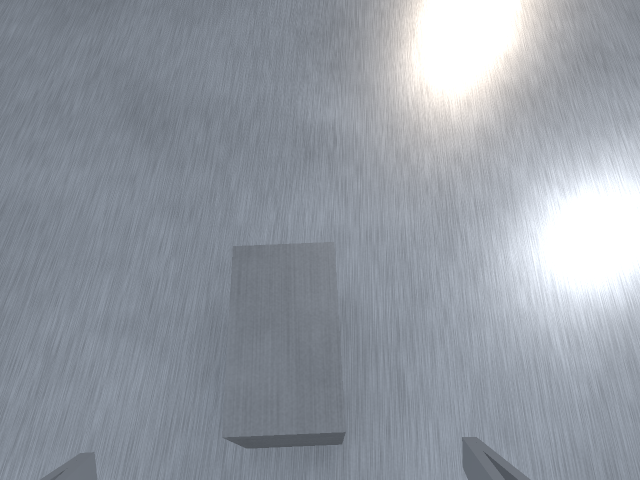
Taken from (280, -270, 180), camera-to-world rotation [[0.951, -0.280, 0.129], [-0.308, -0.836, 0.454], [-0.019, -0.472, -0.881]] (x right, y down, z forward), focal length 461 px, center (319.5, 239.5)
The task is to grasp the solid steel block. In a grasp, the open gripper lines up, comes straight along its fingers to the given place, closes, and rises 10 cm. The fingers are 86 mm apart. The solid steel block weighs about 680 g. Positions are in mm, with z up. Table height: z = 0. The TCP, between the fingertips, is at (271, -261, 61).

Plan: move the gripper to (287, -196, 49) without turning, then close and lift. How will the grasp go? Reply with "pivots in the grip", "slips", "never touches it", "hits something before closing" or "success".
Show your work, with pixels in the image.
Open fingertips: (144, 238) and (408, 228)
Their height above the table: 49 mm
Way in: clear.
Between the pads: nothing. They close 8 mm to the side of it.
Answer: never touches it
